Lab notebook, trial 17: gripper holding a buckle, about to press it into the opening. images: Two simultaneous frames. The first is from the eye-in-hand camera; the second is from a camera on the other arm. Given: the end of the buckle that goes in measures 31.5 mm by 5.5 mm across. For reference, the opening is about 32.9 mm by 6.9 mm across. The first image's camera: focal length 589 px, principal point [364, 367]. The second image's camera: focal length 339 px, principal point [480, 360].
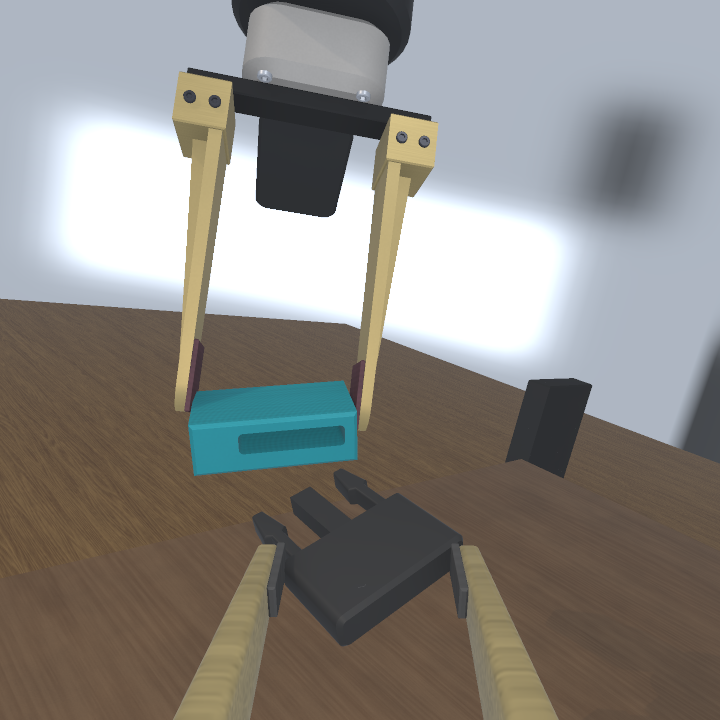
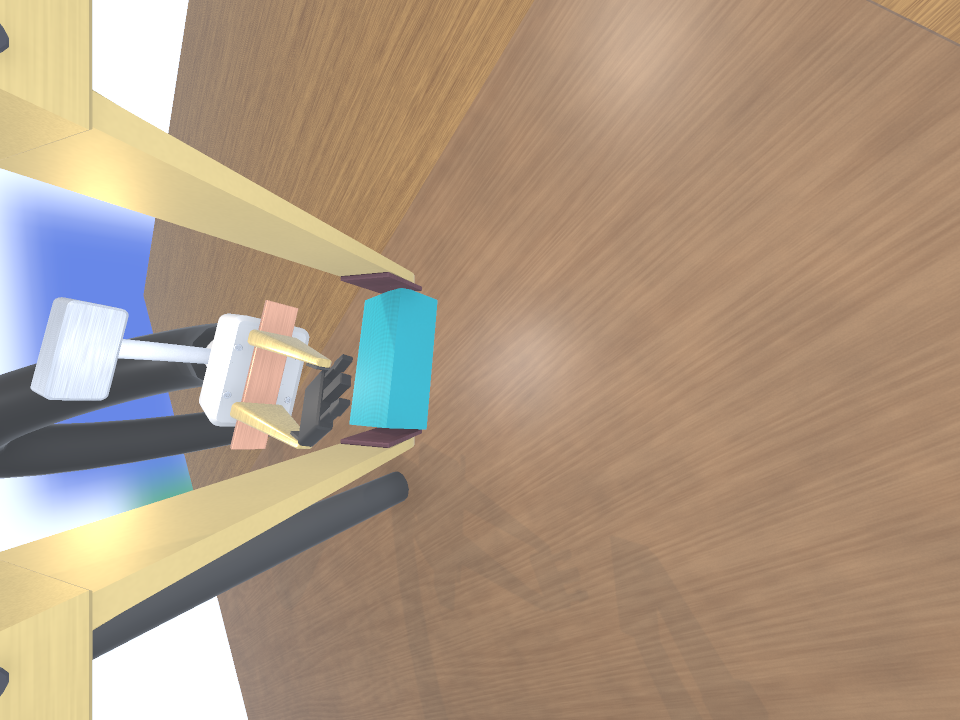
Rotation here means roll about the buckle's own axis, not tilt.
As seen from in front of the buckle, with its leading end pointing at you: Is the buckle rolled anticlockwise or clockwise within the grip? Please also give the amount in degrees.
9° clockwise
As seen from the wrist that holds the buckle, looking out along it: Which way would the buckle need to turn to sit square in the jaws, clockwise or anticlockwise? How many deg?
9° clockwise
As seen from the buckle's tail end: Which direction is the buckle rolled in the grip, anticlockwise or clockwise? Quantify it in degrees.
9° anticlockwise
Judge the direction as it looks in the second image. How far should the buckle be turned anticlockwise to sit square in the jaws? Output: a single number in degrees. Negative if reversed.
9
